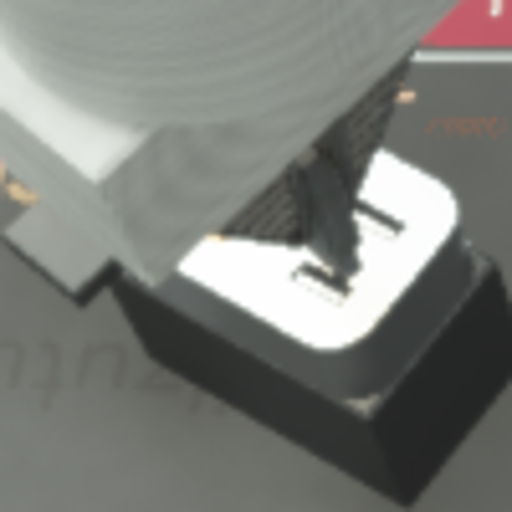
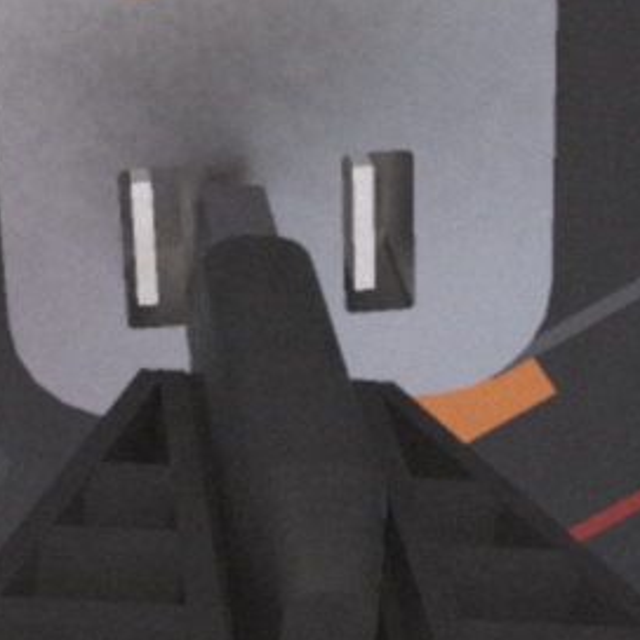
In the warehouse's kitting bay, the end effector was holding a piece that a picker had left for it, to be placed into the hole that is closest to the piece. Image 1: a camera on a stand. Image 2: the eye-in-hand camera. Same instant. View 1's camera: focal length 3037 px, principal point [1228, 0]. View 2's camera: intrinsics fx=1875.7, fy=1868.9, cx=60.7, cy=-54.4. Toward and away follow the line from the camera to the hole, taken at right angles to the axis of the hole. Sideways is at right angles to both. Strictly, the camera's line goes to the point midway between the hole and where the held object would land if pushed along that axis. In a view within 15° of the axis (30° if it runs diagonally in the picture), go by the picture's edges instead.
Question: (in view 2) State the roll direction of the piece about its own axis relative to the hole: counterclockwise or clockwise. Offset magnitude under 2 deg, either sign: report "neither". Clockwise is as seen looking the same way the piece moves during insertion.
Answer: clockwise
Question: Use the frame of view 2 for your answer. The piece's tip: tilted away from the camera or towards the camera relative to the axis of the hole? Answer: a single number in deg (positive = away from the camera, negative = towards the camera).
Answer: -1.3
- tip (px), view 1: [333, 258]
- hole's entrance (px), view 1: [321, 282]
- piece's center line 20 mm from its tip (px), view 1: [312, 205]
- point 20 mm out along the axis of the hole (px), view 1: [297, 229]
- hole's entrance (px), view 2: [158, 248]
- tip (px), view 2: [224, 260]
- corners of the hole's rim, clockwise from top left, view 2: [117, 170], [190, 165], [198, 324], [127, 330]
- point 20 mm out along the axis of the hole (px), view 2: [184, 404]
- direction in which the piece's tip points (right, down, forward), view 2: [-0.03, -0.34, 0.94]
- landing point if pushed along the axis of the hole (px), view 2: [220, 244]
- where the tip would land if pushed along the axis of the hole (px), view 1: [336, 264]
